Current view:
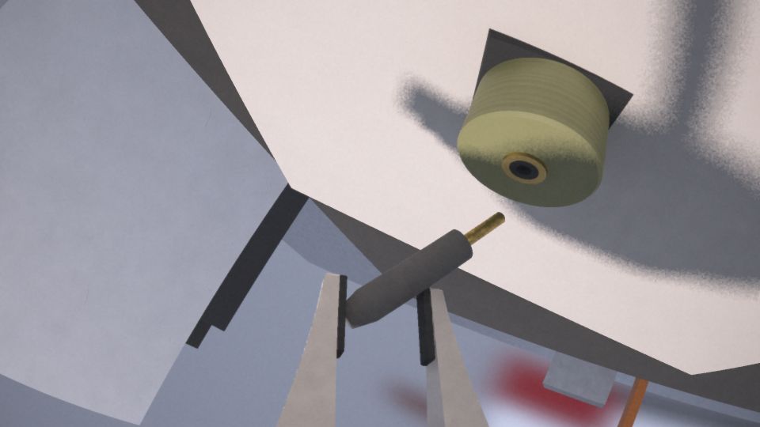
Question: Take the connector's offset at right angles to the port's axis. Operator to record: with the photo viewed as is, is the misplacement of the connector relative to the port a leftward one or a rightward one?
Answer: Leftward
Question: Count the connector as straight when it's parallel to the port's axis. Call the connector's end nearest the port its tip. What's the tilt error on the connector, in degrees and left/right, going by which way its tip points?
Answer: 30° right
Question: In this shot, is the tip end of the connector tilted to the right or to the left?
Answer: It's tilted to the right.
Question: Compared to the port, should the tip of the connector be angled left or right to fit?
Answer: Left.
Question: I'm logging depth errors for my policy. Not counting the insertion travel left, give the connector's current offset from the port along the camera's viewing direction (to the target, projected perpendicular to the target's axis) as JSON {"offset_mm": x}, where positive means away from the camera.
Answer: {"offset_mm": 26.5}
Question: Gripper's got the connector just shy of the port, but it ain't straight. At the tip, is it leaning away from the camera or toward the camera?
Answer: Away
